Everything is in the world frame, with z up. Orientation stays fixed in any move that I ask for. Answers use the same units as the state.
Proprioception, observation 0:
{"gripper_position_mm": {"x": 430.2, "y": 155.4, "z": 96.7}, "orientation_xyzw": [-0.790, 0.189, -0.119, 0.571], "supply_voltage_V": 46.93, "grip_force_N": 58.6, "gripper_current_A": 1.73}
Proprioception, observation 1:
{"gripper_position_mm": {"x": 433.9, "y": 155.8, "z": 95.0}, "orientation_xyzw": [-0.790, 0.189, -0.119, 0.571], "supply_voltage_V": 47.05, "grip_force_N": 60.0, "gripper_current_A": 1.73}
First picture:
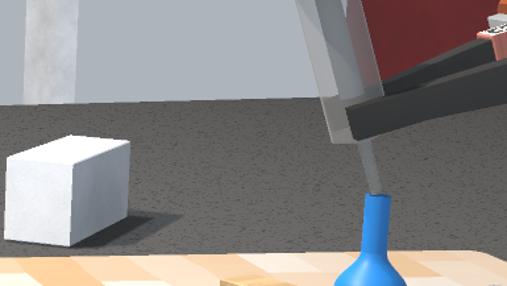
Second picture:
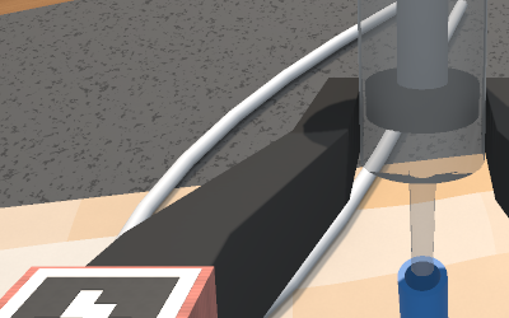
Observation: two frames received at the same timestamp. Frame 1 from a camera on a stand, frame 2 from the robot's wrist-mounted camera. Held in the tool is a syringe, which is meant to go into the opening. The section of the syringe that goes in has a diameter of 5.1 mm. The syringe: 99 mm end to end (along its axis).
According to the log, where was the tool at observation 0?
{"x": 430.2, "y": 155.4, "z": 96.7}
